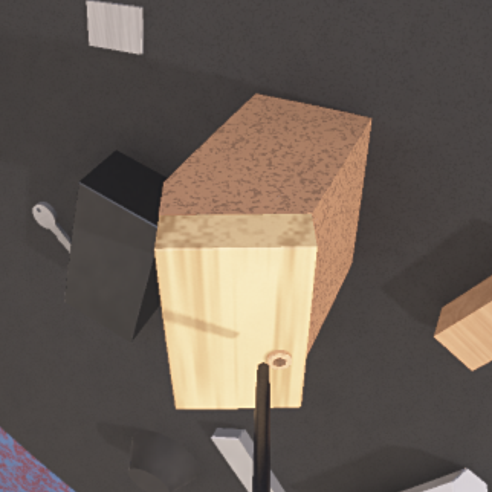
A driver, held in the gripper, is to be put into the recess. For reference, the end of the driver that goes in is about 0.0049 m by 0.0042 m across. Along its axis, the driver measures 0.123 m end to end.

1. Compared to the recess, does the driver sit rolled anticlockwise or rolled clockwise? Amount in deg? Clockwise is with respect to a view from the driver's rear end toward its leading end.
Unclear from this view: probably between 11.0° clockwise and 30.0° anticlockwise. A closer look or another angle would help.
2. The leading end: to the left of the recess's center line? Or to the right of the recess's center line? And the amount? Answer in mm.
Left, 5.7 mm
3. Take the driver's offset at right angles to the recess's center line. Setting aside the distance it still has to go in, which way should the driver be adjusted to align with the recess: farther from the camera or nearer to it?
Farther
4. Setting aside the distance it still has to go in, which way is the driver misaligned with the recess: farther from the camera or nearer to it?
Nearer
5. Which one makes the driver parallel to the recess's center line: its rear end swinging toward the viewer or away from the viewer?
Away
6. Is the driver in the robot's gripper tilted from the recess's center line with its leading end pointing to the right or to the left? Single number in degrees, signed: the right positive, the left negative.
2.1
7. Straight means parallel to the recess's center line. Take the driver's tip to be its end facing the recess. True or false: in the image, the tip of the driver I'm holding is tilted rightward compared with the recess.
True
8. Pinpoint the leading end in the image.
(263, 367)
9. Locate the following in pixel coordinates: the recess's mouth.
(279, 362)
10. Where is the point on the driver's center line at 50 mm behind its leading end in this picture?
(261, 470)
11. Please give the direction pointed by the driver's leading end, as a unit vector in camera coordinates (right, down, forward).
[-0.01, -0.45, 0.89]
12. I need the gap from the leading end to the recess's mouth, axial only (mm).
12.2 mm
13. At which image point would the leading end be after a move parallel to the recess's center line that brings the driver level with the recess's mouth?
(262, 340)
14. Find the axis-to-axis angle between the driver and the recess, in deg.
15.9°
